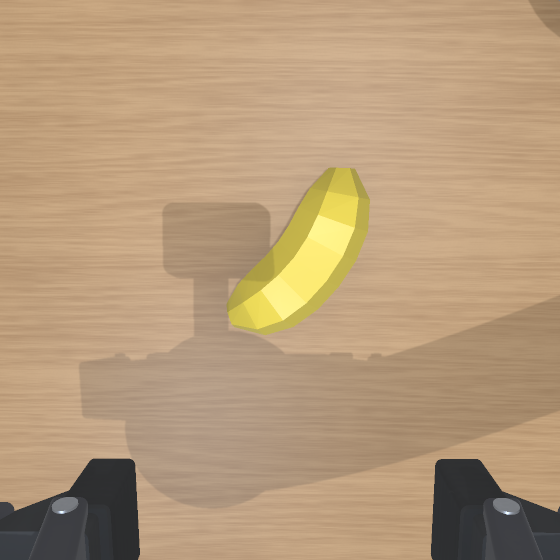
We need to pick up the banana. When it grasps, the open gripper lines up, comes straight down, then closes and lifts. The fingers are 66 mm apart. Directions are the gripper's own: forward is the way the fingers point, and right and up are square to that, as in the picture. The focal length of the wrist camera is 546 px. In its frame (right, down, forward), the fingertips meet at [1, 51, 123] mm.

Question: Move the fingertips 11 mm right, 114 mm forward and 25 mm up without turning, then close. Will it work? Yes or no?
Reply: No
